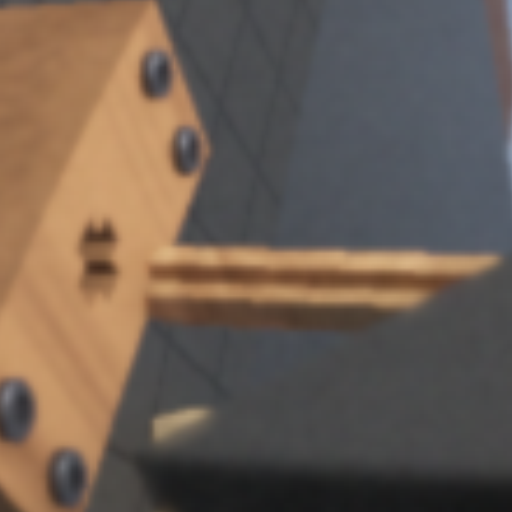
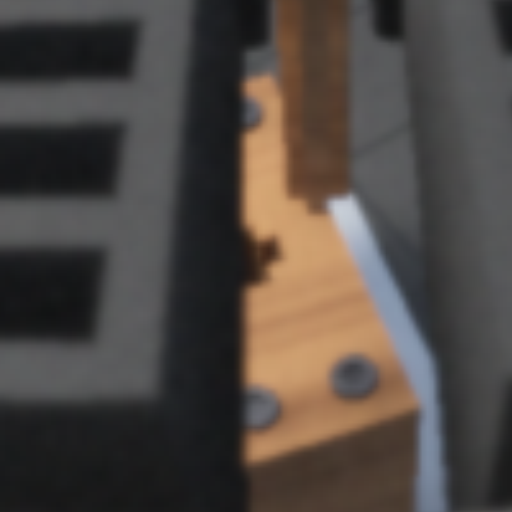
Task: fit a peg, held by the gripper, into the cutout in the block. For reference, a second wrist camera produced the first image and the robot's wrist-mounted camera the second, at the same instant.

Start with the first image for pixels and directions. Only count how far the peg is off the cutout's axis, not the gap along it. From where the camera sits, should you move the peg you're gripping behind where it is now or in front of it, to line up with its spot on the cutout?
In front
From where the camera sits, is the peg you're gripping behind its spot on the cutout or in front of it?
Behind
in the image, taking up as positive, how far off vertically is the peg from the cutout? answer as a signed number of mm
-2 mm
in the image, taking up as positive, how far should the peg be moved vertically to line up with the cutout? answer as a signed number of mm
+2 mm
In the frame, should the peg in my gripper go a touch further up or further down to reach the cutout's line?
up
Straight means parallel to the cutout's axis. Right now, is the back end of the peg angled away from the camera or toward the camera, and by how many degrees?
Away from the camera, 3 degrees
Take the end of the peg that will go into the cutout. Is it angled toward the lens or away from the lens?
Toward the lens
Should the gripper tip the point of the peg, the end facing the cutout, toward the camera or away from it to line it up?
Away from it
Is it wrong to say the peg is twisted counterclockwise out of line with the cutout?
Yes
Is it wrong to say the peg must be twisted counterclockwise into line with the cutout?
No
